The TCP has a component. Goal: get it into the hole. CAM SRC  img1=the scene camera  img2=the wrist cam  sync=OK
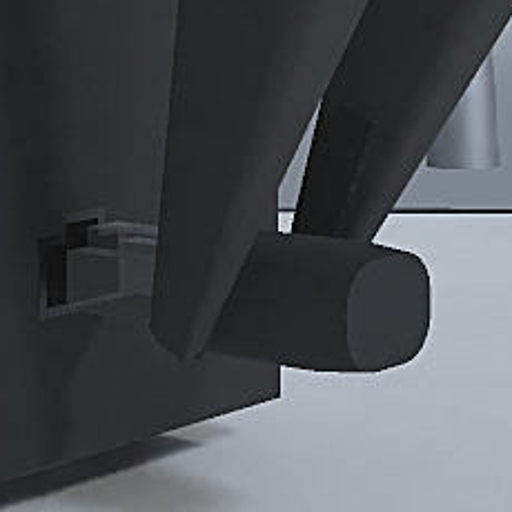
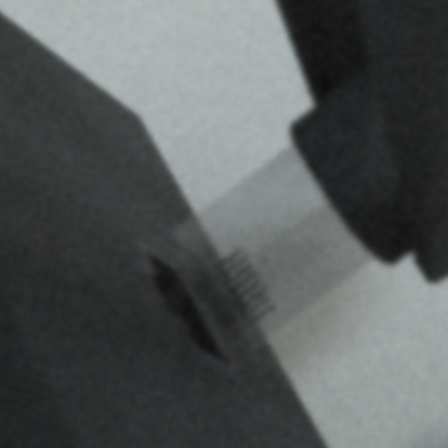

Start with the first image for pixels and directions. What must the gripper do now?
It's lined up and straight, so push it straight in.
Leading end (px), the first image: (100, 272)
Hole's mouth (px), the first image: (82, 269)
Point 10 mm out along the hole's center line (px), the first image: (148, 278)
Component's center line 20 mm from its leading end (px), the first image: (238, 291)
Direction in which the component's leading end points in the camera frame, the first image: [-0.77, -0.04, 0.64]
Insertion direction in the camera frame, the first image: [-0.77, -0.04, 0.64]
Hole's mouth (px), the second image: (186, 308)
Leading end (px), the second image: (210, 291)
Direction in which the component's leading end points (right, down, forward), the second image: [-0.80, 0.59, 0.11]
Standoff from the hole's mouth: 2.8 mm
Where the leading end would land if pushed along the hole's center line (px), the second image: (187, 308)
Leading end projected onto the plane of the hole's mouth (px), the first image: (82, 269)

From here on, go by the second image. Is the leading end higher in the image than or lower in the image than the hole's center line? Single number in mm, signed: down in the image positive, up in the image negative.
0.0
